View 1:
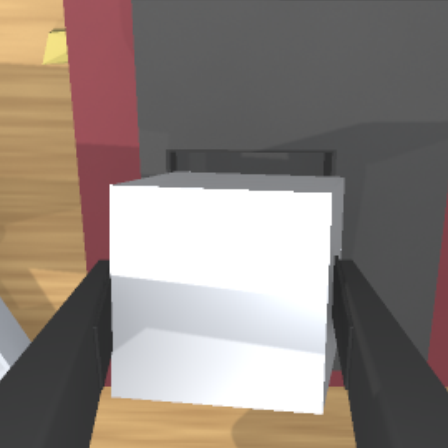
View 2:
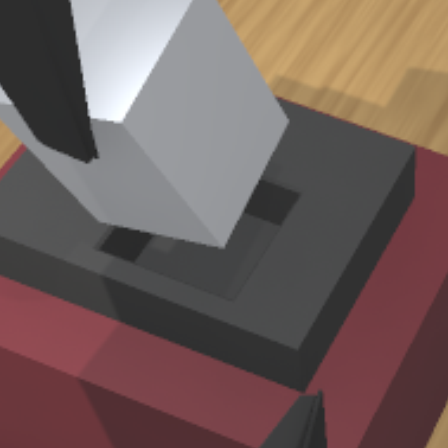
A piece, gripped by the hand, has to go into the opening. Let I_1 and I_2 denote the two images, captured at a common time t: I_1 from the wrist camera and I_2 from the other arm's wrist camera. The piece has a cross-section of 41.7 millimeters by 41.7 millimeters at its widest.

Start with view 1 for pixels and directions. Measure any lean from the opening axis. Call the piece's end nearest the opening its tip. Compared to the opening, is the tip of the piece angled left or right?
Right.
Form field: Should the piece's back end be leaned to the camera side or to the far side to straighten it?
The back end should be leaned 16° to the far side.
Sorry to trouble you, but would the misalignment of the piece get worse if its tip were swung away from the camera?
Yes
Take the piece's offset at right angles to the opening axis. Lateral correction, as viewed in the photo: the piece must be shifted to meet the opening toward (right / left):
Left
